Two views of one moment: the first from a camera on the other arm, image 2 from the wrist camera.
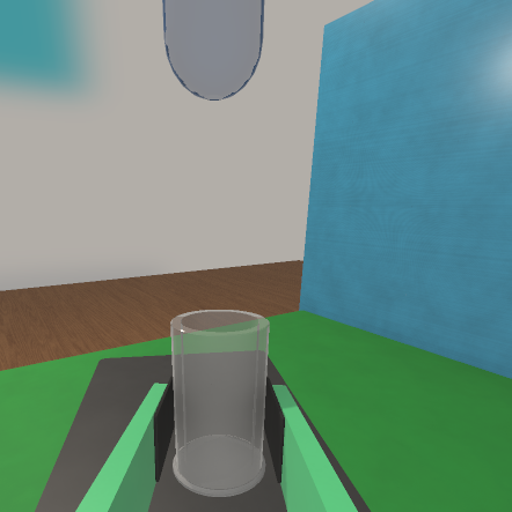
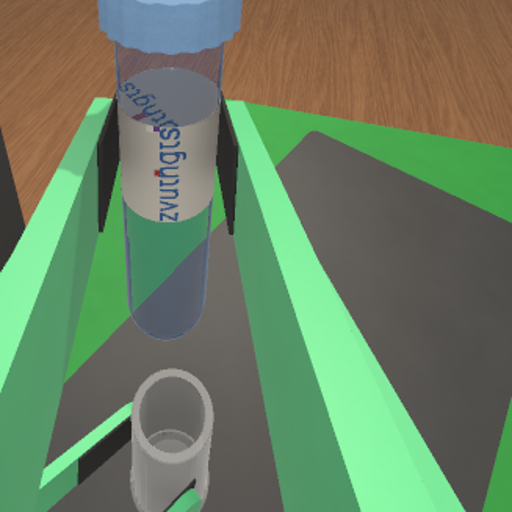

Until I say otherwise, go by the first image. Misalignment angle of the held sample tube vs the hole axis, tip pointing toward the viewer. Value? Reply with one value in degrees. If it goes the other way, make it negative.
0
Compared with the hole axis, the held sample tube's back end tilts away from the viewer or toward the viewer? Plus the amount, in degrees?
0°
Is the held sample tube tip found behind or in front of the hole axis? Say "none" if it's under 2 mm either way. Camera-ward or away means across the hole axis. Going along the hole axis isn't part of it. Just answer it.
in front
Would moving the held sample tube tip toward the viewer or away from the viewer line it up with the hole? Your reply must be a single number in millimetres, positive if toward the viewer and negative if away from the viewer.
-3
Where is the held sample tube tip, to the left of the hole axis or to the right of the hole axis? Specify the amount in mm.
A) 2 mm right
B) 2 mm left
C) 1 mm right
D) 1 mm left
B
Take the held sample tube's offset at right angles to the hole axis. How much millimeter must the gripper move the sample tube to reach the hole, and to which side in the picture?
2 mm to the right
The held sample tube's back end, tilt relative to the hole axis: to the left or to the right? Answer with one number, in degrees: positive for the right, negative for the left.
0
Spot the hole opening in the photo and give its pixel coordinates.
(220, 320)
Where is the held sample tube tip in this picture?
(213, 97)
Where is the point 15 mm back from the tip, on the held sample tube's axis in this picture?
(213, 32)
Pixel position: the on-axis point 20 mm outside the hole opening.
(220, 263)
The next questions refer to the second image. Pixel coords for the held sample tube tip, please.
(166, 317)
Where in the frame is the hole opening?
(172, 412)
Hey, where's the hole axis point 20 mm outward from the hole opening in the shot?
(173, 387)
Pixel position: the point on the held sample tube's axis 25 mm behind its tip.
(166, 272)
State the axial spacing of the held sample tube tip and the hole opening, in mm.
67
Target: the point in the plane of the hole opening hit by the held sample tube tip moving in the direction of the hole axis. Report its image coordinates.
(163, 413)
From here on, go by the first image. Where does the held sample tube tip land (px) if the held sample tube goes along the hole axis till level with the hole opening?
(213, 322)
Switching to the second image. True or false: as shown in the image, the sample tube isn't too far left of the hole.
False
